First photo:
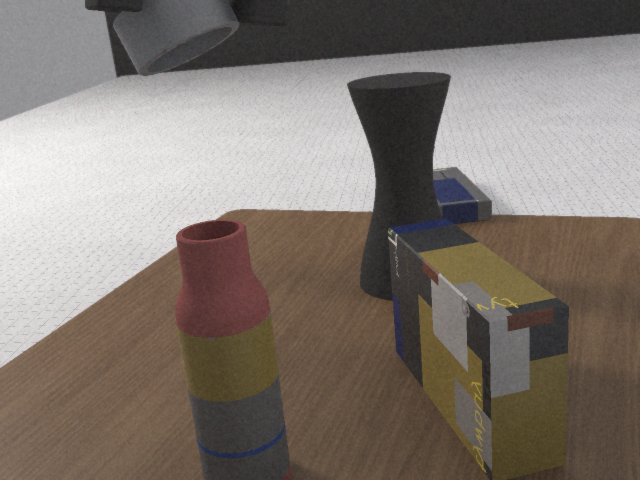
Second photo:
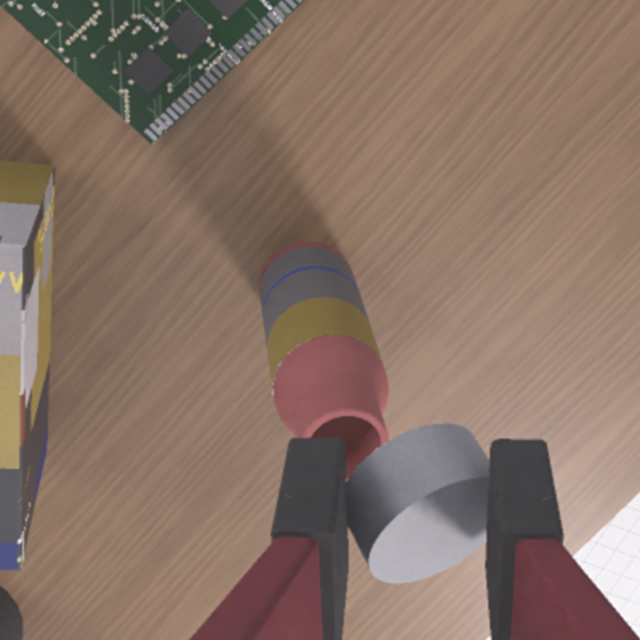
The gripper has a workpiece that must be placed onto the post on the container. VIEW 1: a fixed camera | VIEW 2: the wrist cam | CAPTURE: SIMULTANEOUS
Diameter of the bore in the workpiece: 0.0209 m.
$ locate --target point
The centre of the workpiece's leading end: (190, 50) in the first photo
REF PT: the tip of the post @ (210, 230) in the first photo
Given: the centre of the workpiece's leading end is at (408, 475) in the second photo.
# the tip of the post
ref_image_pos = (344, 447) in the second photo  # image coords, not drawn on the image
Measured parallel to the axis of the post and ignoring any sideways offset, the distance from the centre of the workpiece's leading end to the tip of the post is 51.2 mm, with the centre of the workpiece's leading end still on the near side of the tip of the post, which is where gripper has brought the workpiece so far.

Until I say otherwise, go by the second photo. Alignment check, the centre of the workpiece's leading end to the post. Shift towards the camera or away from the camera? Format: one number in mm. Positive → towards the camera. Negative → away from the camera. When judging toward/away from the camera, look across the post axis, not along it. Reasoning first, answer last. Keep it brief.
The second photo: leading end at (408, 475), post at (344, 447)
The first photo: leading end at (190, 50), post at (210, 230)
Let g be the gap along the axis, d the offset away from the second photo's camera, and s the offset to the right in the second photo
s ≈ 10.1 mm
In the second photo it looks 6.9 mm out along the axis: 0.57 g + 0.82 d - 0.03 s = 6.9
In the first photo it looks 40.0 mm out along the axis: 0.95 g + 0.28 d - 0.12 s = 40.0
Solving: g = 51.3 mm, d = -26.9 mm
Answer: -26.9
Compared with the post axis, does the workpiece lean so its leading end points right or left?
left
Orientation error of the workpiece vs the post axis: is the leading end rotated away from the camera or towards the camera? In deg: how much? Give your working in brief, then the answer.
Leading end at (408, 475)
10 mm back along its center line: (437, 524)
If it were straight, that would be at (420, 513)
The difference has a component of 18.2 px away from the camera
At about 5.11 px/mm, that's 18.2 / 5.11 = 3.6 mm
Its rear end leans asin(3.6 / 10) = 21° that way, so its leading end points towards the camera
Answer: towards, 21°
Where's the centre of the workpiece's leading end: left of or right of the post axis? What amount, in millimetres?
right, 10.1 mm
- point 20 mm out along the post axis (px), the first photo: (200, 160)
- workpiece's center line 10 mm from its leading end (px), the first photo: (168, 8)
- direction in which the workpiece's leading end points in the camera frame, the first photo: [0.46, 0.88, 0.13]
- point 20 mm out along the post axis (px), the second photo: (357, 503)
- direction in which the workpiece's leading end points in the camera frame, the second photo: [-0.44, -0.63, 0.63]
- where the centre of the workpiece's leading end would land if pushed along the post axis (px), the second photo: (363, 330)
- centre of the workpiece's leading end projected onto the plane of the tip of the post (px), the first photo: (222, 264)
